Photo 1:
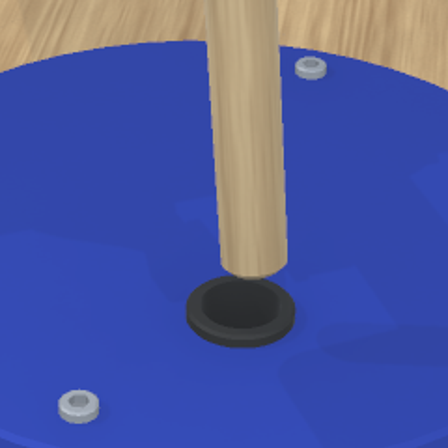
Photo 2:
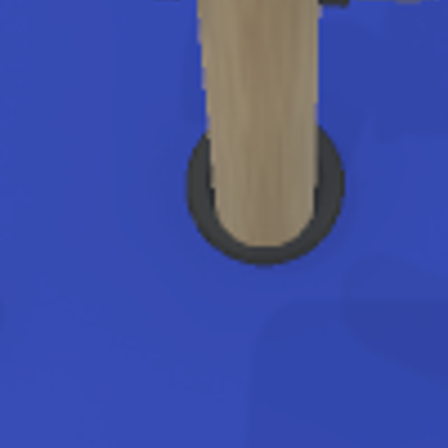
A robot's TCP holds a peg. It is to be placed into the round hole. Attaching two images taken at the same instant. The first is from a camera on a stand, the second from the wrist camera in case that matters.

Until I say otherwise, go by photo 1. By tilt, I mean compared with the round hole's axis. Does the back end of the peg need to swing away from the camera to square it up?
No

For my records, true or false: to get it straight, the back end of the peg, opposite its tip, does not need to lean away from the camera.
True

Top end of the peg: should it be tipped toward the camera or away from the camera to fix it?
toward

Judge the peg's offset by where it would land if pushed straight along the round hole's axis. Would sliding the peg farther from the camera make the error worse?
No

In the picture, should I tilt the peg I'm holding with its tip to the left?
Yes

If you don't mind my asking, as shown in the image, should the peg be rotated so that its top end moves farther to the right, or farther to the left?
Its top end should move 5° farther to the right.

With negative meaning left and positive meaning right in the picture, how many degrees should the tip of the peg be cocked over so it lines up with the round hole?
-5°

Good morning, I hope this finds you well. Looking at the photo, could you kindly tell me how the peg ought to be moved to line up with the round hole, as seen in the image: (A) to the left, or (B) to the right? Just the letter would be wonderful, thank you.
A
